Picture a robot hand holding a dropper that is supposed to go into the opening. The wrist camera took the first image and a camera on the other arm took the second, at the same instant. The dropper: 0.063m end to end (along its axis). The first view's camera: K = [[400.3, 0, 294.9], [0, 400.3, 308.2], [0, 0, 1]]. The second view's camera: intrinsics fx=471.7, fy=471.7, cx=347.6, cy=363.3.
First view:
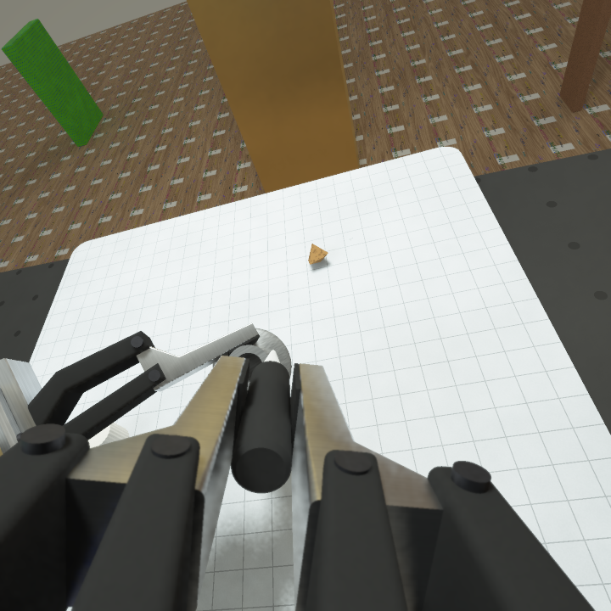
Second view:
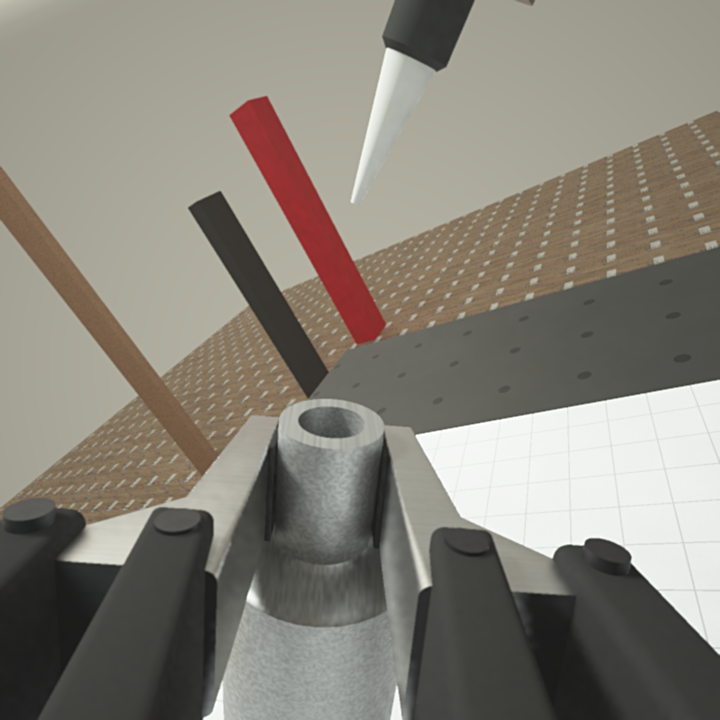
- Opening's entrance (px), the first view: [248, 367]
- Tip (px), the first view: [273, 352]
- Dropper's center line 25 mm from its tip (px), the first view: [270, 382]
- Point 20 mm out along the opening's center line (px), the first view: [244, 367]
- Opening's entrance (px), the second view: [332, 421]
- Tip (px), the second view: [355, 203]
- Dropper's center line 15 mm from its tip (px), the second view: [392, 109]
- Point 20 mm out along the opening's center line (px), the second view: [341, 308]
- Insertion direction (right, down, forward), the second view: [-0.09, 0.93, 0.35]
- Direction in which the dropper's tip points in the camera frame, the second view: [-0.37, 0.79, 0.50]
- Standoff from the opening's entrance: 35.4 mm
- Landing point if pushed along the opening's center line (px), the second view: [338, 394]
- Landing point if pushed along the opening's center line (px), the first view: [273, 355]
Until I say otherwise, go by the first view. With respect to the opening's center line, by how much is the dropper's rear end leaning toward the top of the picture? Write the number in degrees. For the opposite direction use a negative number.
-20
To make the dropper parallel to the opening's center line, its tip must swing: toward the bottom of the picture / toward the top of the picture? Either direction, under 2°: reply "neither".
Down
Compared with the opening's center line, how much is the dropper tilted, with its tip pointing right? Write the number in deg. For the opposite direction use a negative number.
1
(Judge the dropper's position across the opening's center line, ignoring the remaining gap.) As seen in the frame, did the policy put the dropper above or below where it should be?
Above
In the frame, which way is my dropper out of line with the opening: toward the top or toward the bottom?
top
